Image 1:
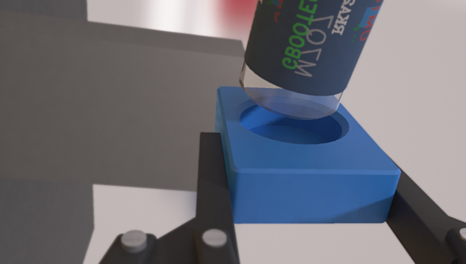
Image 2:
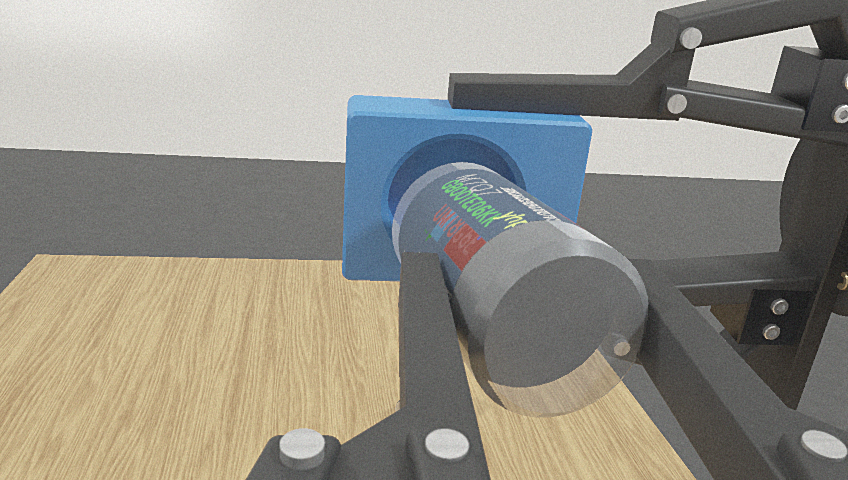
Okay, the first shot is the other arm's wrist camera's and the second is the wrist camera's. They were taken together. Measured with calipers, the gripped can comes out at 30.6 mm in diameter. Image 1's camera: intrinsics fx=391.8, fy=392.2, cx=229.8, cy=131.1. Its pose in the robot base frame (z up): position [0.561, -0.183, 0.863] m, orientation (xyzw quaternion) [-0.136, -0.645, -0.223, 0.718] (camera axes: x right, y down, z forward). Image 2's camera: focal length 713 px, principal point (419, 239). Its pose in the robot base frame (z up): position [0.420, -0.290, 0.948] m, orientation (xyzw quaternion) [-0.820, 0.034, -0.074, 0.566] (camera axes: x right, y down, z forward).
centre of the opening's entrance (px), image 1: (291, 117)
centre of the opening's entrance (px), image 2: (454, 205)
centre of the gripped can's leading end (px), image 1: (286, 94)
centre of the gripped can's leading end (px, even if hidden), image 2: (454, 225)
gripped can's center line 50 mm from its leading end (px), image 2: (541, 311)
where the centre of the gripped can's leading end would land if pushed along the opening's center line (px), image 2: (451, 213)
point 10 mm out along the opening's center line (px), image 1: (295, 86)
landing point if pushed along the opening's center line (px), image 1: (283, 116)
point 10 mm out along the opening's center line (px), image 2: (459, 221)
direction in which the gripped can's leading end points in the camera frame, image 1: [-0.21, 0.80, 0.56]
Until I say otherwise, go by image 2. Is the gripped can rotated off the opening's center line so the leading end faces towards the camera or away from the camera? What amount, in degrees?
away, 3.2 deg
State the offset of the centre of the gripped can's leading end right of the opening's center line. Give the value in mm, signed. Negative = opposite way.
-1.4
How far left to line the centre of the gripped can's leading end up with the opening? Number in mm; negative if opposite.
-1.4
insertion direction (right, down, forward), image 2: [-0.08, -0.42, 0.90]
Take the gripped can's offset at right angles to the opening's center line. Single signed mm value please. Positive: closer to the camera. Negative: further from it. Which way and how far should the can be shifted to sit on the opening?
1.9
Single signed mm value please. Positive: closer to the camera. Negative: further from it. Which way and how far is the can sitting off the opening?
-1.9
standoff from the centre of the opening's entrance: 7.1 mm
